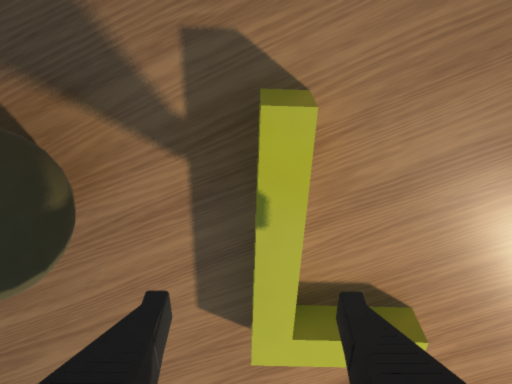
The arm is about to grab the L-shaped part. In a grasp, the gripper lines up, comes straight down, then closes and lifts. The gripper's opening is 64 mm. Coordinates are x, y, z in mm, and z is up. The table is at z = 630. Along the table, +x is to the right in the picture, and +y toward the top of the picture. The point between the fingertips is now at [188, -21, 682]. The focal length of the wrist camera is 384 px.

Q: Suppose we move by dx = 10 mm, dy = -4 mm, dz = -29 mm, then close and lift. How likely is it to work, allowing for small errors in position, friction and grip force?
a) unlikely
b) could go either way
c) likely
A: b

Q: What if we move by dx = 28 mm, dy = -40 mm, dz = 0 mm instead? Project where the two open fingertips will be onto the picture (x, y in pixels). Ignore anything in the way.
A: [244, 371] and [391, 372]

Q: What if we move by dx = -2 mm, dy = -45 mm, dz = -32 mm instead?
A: [188, 321] and [312, 322]

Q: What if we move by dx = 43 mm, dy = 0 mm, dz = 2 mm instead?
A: [282, 308] and [450, 308]

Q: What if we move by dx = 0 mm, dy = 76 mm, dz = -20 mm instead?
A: [158, 92] and [349, 93]
